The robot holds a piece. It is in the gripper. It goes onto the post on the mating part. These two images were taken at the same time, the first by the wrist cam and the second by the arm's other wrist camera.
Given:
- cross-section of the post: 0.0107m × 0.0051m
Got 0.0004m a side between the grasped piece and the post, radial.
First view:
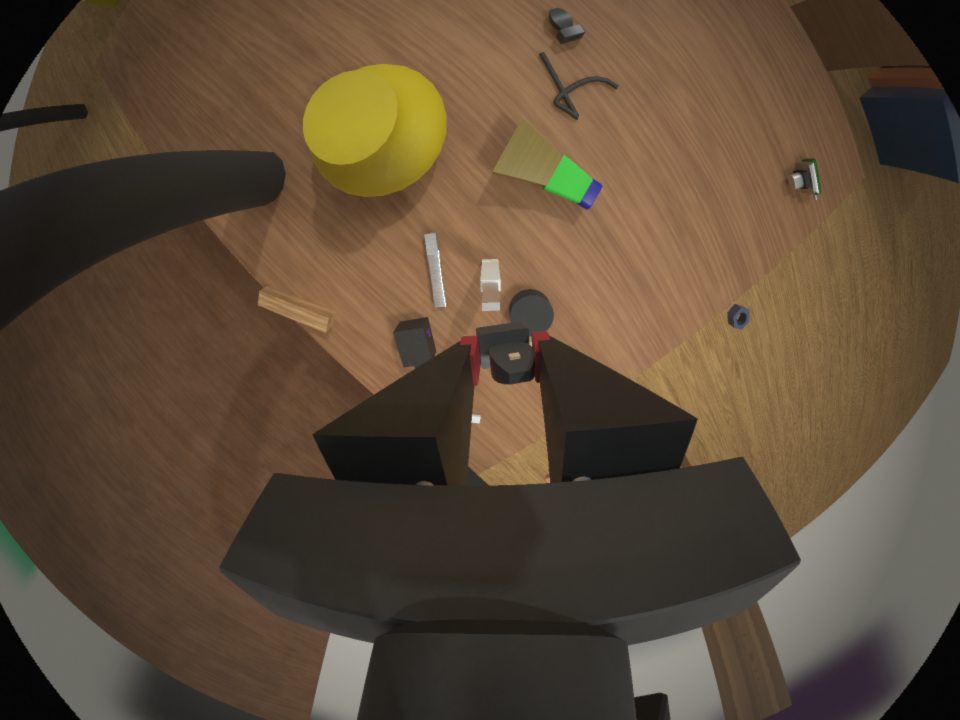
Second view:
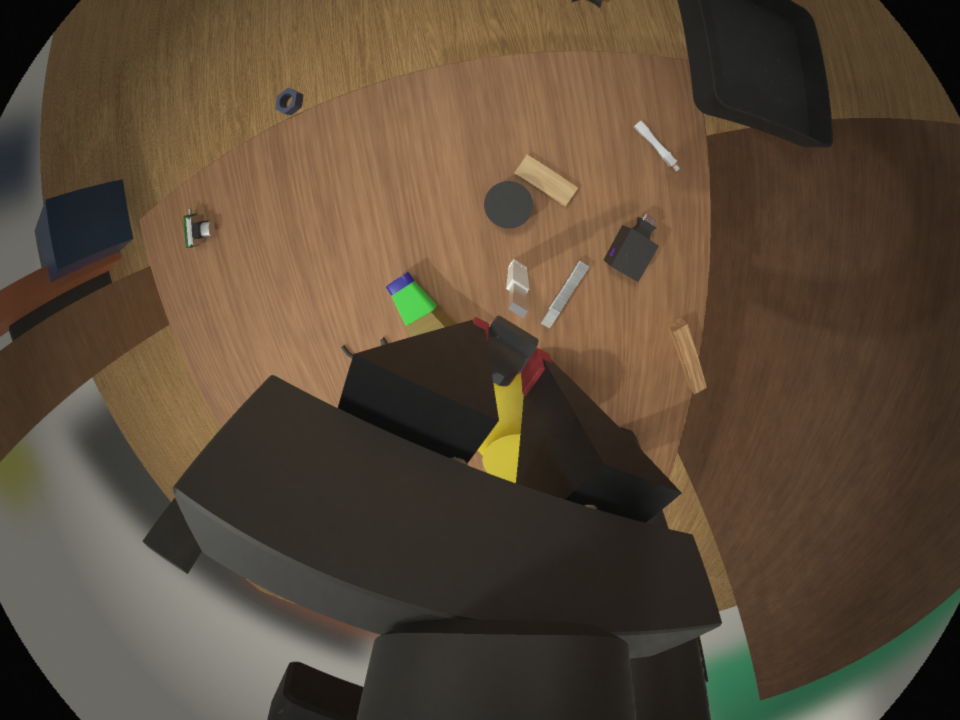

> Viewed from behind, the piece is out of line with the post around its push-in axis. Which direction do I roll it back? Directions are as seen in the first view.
Clockwise
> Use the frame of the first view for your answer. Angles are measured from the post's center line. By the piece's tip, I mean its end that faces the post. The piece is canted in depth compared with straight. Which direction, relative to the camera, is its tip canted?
Away from the camera
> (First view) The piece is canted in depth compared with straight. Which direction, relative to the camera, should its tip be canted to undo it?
Toward the camera
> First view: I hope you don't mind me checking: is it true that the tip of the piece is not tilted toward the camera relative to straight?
Yes
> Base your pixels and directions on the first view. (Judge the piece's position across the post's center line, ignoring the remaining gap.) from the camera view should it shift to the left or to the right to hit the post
to the left
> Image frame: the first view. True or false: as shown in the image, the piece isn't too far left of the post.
True
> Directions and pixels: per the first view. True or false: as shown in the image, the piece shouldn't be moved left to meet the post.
False
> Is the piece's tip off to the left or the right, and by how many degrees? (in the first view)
The left, 10°
